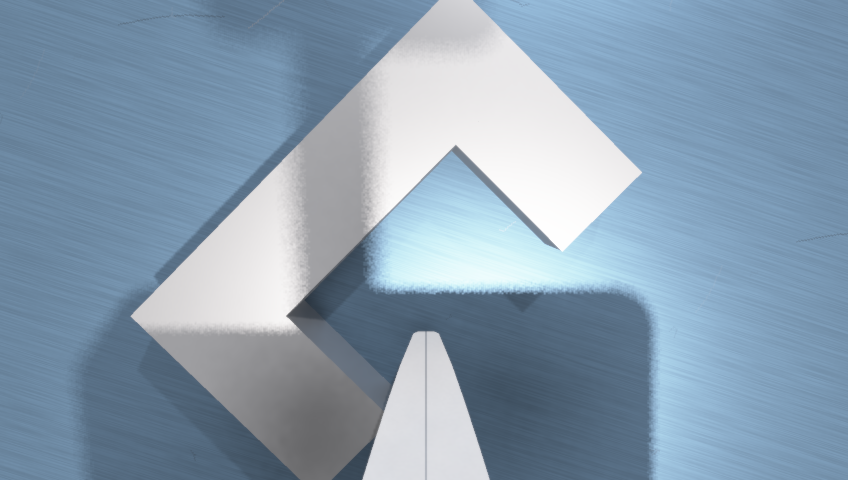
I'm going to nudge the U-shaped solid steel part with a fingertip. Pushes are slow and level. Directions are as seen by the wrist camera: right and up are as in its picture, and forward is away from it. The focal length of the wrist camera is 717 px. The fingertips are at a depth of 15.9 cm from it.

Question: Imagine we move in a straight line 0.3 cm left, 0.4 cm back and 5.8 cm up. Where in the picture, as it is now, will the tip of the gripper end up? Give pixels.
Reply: (411, 72)

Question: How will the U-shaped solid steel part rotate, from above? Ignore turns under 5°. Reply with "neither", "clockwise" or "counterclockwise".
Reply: counterclockwise

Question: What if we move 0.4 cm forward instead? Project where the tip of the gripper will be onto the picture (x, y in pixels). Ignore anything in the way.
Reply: (426, 335)

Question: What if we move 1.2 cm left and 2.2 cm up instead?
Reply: (373, 237)
